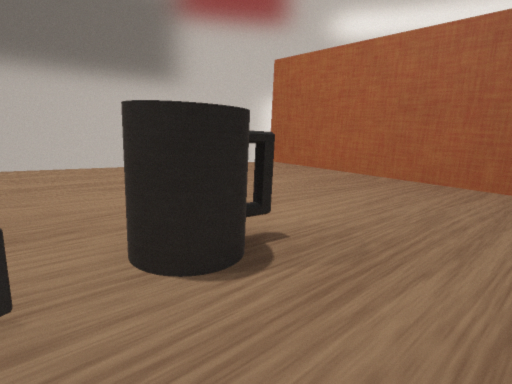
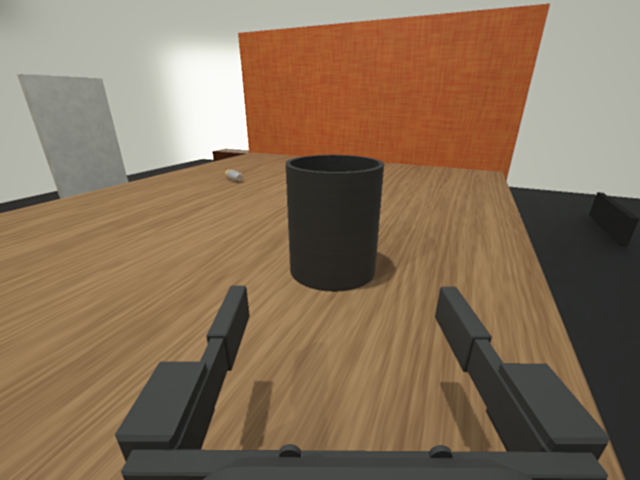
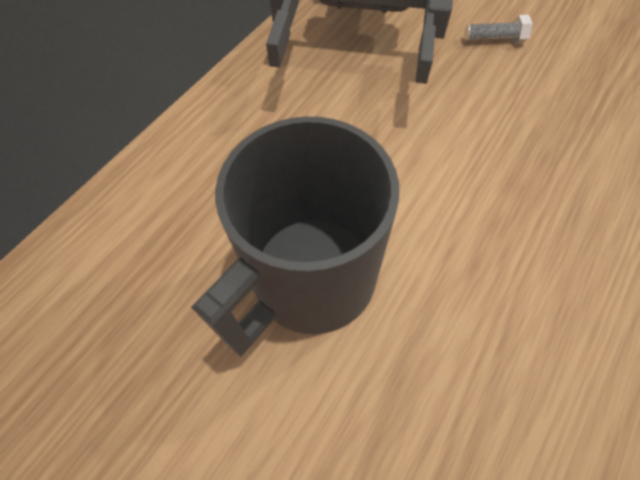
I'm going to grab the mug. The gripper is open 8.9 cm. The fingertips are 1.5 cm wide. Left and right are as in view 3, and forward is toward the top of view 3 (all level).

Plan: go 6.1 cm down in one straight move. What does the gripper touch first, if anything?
The table
